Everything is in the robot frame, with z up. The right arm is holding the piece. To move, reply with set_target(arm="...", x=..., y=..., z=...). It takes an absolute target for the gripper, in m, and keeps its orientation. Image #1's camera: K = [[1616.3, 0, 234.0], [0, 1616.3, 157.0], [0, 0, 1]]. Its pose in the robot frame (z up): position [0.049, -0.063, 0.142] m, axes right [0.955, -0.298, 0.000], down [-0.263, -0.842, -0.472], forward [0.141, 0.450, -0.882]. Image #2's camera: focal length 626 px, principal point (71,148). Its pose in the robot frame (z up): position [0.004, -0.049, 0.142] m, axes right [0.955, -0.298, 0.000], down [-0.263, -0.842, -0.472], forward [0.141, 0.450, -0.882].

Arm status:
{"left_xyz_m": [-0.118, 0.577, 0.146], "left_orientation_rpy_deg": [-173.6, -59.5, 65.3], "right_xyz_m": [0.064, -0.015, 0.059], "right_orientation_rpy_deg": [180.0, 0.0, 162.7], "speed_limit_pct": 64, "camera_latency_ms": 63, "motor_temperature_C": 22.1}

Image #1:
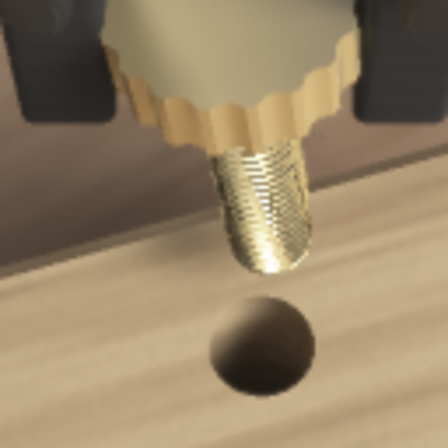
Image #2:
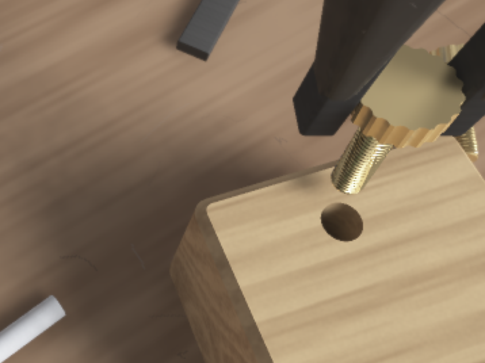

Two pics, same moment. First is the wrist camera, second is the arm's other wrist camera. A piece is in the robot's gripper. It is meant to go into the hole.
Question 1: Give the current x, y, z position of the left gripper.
[-0.118, 0.577, 0.146]
